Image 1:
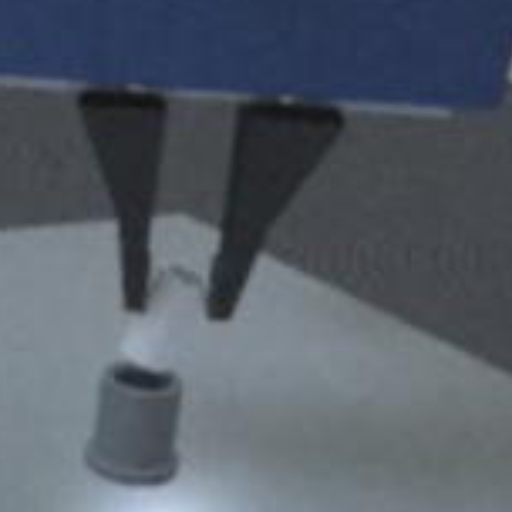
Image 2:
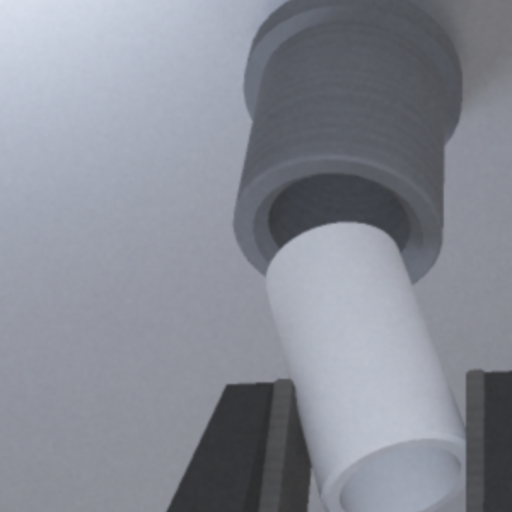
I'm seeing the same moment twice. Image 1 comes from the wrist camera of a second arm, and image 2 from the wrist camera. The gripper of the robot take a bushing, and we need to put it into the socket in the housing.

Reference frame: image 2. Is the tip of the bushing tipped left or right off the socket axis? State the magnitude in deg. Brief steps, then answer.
Tip at [334, 272]
20 mm back along its center line: [382, 427]
If it were straight, that would be at [316, 433]
The difference has a component of 65.3 px right
At about 11.06 px/mm, that's 65.3 / 11.06 = 5.9 mm
Its tail end leans asin(5.9 / 20) = 17° that way, so its tip points left
Answer: 17 degrees left
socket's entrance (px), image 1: [142, 376]
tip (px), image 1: [145, 356]
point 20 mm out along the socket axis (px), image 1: [151, 309]
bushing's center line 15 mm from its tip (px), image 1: [168, 311]
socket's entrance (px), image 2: [338, 236]
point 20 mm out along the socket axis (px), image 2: [322, 385]
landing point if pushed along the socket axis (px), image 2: [338, 232]
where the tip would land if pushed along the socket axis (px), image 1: [142, 376]
